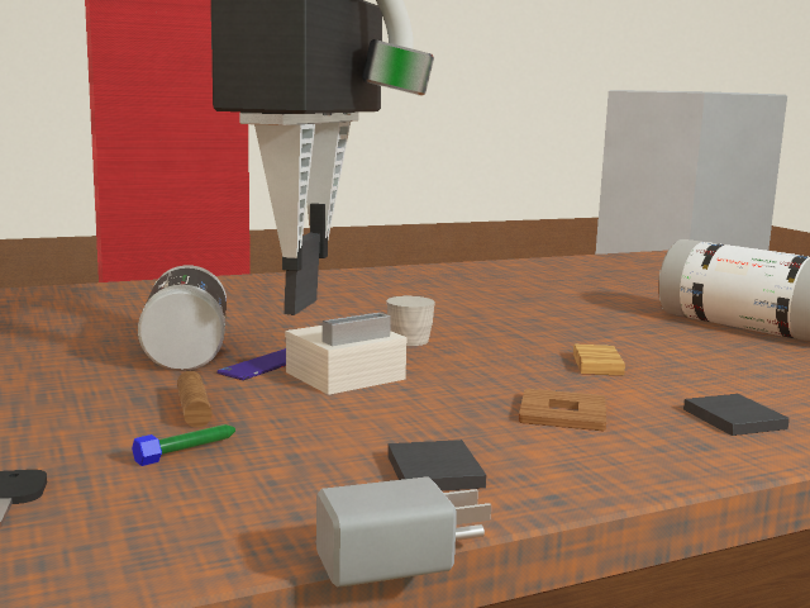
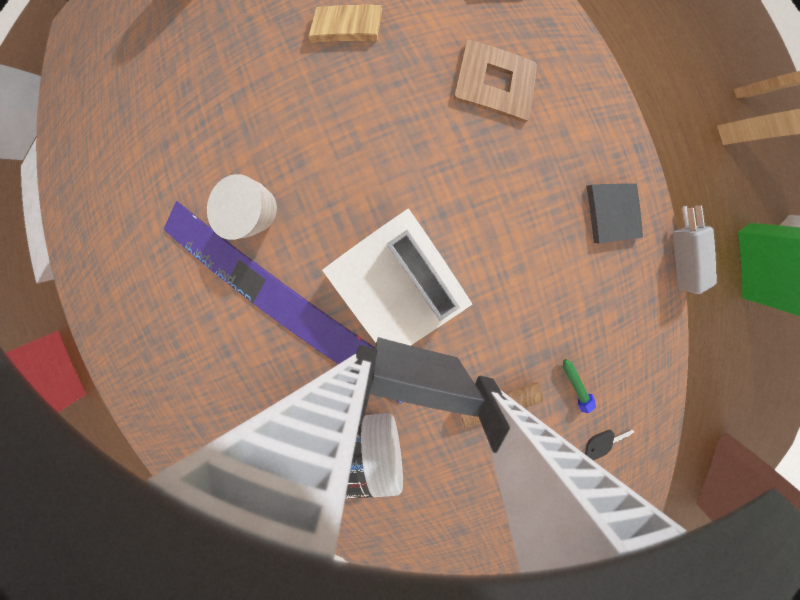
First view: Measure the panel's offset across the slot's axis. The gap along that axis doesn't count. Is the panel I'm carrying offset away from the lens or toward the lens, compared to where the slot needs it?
It's offset away from the lens.
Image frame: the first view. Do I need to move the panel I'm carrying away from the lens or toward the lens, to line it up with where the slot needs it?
I need to move it toward the lens.
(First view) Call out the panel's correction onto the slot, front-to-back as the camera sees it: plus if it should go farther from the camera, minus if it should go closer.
-5 mm
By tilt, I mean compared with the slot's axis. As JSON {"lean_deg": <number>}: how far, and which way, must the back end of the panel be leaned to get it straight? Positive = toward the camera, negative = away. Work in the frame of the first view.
{"lean_deg": -2.2}
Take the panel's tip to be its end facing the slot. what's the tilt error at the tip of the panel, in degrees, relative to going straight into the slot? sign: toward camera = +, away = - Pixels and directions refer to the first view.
-2.2°
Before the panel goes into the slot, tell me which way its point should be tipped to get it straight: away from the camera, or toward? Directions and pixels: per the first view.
Toward
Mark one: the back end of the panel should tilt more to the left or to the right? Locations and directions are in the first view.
left
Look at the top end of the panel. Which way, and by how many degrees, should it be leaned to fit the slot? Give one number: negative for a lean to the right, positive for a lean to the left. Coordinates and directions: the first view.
+2.6°
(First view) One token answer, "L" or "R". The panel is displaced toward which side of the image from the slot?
L
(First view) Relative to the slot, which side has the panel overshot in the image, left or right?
Left
